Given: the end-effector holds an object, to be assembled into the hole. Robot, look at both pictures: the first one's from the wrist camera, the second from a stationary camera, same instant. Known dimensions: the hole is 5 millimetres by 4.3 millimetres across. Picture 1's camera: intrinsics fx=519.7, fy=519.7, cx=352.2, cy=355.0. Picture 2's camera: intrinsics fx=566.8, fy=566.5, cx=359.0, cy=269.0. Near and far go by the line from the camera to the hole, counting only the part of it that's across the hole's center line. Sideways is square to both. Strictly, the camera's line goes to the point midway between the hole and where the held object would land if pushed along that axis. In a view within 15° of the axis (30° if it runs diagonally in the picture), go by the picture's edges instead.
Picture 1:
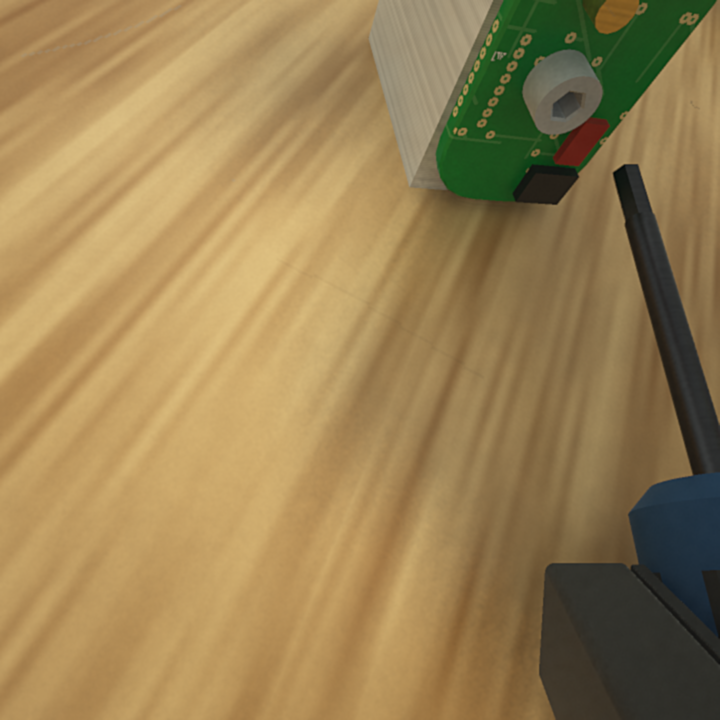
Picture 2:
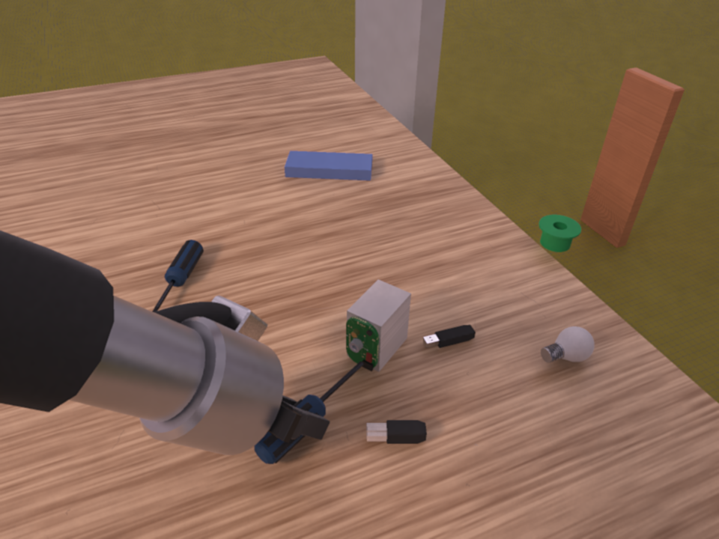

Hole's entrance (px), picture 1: (567, 107)
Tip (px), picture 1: (625, 171)
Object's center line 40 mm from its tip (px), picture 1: (693, 407)
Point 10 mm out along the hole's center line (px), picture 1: (591, 153)
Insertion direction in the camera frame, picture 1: [-0.15, -0.88, 0.45]
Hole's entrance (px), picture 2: (354, 347)
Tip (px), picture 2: (361, 363)
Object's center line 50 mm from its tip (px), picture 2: (318, 402)
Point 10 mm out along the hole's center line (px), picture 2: (347, 355)
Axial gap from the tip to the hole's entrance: 6.5 mm
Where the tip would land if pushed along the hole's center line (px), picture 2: (366, 358)
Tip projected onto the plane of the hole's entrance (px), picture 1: (610, 143)

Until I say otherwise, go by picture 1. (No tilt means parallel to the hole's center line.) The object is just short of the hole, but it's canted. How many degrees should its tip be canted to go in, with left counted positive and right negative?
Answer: +8°

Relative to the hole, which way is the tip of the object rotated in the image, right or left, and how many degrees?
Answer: Right, 8 degrees

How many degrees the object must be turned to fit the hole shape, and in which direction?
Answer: 14° clockwise

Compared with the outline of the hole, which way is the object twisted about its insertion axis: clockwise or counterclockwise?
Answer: It's twisted counterclockwise.

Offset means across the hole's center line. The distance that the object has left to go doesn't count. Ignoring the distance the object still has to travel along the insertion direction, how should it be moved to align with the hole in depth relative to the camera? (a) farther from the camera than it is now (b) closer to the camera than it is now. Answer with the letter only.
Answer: b

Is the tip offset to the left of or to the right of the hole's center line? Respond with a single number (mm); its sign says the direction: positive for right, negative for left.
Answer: 2.8

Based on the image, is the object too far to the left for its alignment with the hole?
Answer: No
